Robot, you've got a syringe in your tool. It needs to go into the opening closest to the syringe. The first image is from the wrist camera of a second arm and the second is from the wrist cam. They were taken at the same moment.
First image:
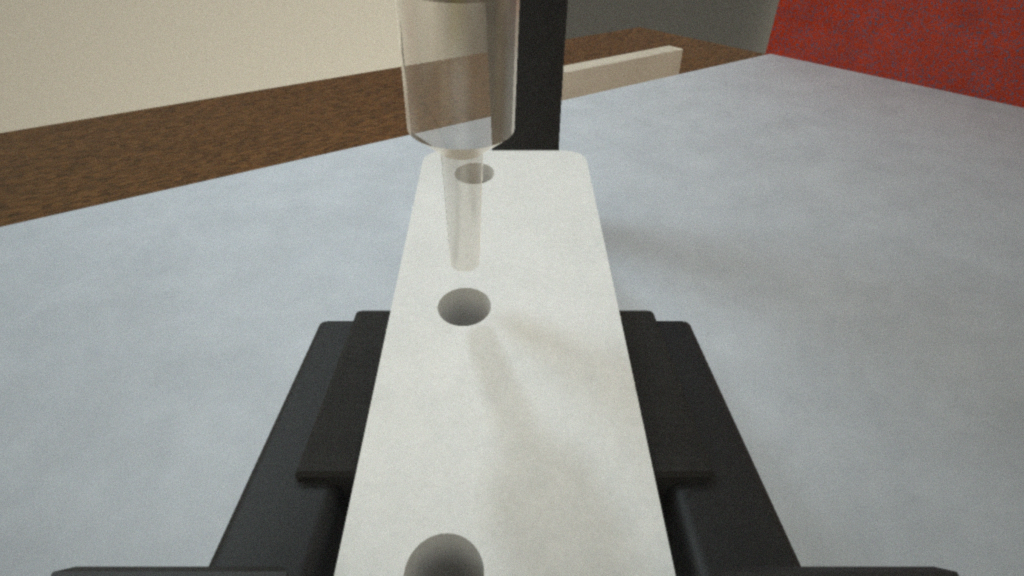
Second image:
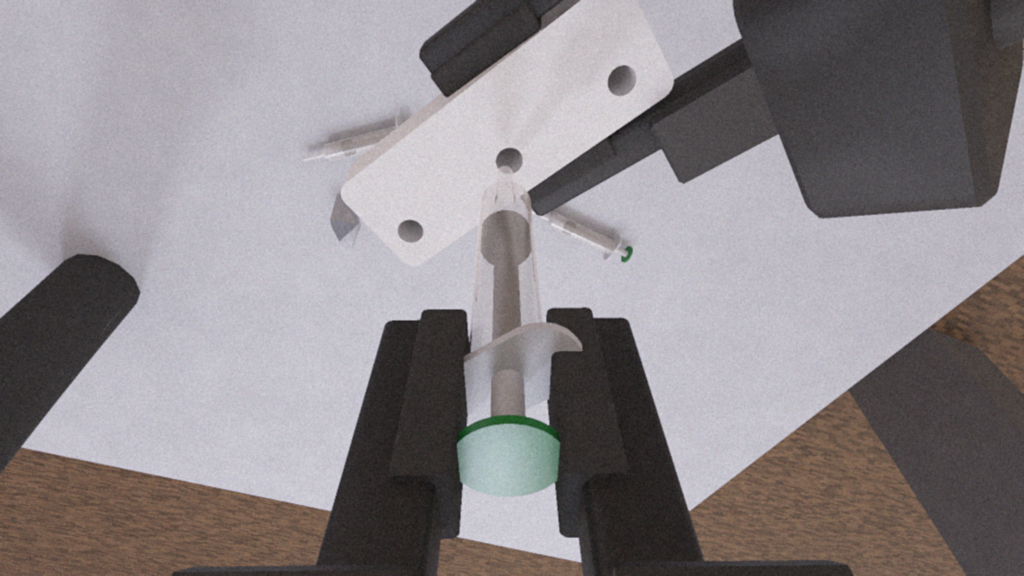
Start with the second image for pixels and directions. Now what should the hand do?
Tilt the syringe's back end 5° right, pivoting on its leading end. Move the syringe 2.1 mm right. Then guide it straight in.
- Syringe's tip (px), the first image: (464, 262)
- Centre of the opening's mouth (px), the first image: (464, 306)
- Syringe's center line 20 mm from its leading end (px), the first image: (461, 128)
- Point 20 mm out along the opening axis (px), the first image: (455, 194)
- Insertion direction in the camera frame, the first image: [0.00, 0.71, 0.70]
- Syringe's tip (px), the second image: (504, 173)
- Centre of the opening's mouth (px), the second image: (509, 161)
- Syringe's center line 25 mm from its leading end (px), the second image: (505, 213)
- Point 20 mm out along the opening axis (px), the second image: (516, 187)
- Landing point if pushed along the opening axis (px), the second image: (502, 164)
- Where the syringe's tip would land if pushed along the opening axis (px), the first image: (467, 296)
